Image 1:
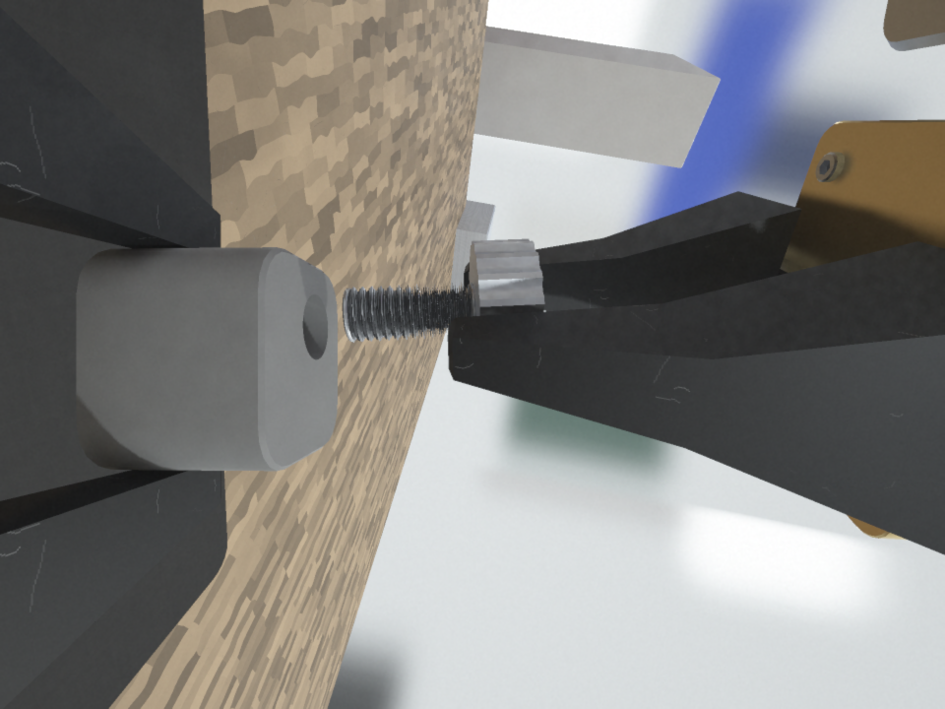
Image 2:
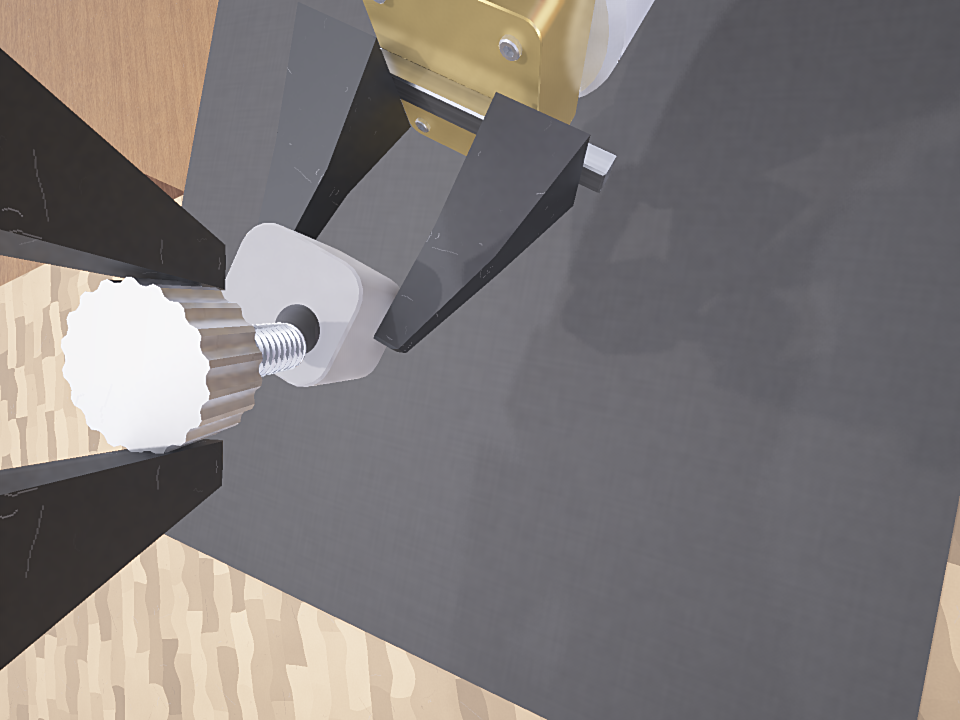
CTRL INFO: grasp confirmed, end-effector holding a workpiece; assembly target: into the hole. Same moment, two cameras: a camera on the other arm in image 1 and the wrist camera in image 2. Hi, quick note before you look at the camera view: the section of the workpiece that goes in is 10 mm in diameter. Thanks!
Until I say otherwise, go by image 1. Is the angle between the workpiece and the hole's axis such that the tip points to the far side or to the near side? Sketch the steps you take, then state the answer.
If it were straight, the workpiece would be seen about 73° from end-on
It's seen about 78° from end-on
Its rear end leans 78 - 73 = 5° to the far side, so its tip points to the near side
So: Near side

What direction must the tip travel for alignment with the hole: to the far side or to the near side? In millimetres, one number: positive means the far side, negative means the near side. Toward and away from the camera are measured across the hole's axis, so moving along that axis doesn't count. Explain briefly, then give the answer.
Image 1: tip at [348, 315], hole at [316, 327]
Image 2: tip at [286, 346], hole at [296, 329]
Let g be the gap along the axis, d the offset away from image 1's camera, and s the offset downward in image 1
s ≈ -2.1 mm
In image 1 it looks 5.5 mm out along the axis: 0.93 g + 0.36 d + 0.01 s = 5.5
In image 2 it looks 3.5 mm across the axis (down is positive): 0.94 d - 0.35 s = 3.5
Solving: g = 4.8 mm, d = 2.9 mm
So: -2.9

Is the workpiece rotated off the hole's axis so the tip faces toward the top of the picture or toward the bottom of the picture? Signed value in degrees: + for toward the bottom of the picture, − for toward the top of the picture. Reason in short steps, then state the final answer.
Tip at [348, 315]
30 mm back along its center line: [514, 307]
If it were straight, that would be at [516, 314]
The difference has a component of 7.2 px toward the top of the picture
At about 5.61 px/mm, that's 7.2 / 5.61 = 1.3 mm
Its rear end leans asin(1.3 / 30) = 2° that way, so its tip points toward the bottom of the picture
So: 2

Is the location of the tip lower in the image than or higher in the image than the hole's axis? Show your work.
Tip at [348, 315], hole at [316, 327]
Gap along the axis ≈ 4.7 mm
Pushed straight in, it lands at [322, 315]
Its miss has a component of 12.0 px toward the top of the picture
Scale that way ≈ 5.71 px/mm
Offset = 12.0 / 5.71 = 2.1 mm
So: Higher

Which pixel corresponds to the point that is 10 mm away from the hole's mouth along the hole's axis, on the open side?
[373, 327]

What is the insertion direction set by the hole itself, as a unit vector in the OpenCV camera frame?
[-1.00, 0.00, 0.03]

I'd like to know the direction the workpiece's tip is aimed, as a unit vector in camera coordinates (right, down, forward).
[-1.00, 0.05, -0.05]

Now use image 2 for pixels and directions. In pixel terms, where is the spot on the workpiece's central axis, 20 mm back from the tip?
[208, 357]

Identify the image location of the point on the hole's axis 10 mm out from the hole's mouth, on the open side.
[265, 328]

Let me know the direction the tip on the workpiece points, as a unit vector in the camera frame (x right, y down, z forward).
[0.20, -0.14, 0.97]

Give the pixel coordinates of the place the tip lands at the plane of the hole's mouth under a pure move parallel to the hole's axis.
[300, 346]

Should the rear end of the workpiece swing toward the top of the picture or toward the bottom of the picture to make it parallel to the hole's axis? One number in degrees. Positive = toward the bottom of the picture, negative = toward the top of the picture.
-5
